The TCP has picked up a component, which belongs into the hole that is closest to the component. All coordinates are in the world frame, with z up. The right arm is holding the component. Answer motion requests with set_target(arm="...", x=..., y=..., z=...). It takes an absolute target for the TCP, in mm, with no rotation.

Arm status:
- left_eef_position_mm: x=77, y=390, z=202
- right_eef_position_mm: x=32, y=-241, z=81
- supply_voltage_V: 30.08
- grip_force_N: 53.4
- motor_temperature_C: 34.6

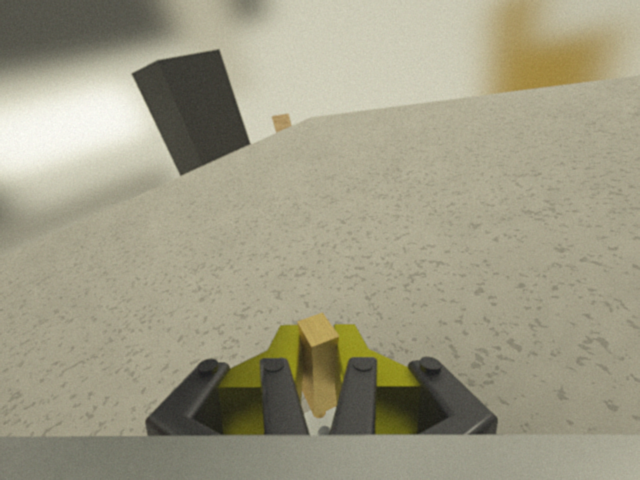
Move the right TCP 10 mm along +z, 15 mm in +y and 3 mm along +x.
set_target(arm="right", x=35, y=-226, z=91)
